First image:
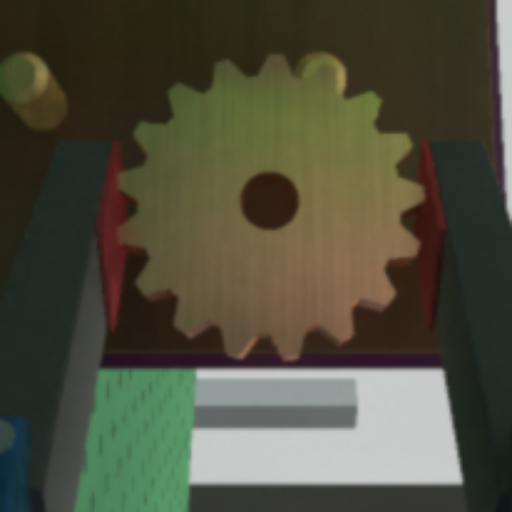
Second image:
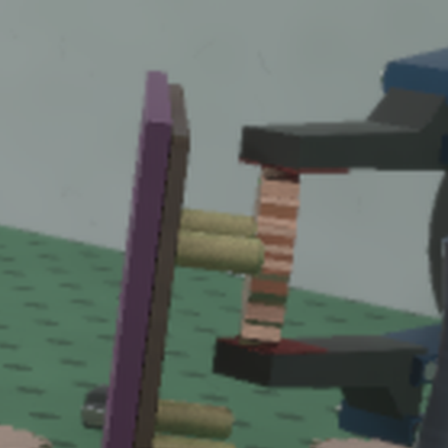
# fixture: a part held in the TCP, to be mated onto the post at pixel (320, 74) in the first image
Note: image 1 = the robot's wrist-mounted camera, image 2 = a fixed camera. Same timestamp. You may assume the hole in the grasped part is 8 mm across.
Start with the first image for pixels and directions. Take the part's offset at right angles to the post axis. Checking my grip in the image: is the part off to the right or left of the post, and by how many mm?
Left, 7.3 mm
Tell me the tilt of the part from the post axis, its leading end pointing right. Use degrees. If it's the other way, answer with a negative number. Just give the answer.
0
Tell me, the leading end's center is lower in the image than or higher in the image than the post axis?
lower
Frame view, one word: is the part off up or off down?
down
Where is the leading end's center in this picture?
[270, 212]
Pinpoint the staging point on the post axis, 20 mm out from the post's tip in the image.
[326, 29]
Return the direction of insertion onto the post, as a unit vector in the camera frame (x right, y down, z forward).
[0.00, 0.24, 0.97]
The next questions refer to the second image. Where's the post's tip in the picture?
[256, 233]
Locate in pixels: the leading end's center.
[250, 254]
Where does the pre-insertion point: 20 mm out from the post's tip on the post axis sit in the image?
[347, 244]
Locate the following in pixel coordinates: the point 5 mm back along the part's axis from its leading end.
[272, 257]
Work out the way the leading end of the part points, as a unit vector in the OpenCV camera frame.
[-0.98, -0.13, 0.13]
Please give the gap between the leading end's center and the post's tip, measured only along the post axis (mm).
0.3 mm
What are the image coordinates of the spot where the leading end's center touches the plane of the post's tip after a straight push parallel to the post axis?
[249, 254]
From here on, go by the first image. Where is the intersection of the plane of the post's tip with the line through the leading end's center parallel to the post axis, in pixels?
[270, 212]
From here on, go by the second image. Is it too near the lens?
No
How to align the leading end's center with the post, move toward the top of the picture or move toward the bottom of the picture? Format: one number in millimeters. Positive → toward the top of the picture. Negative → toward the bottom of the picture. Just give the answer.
4.9
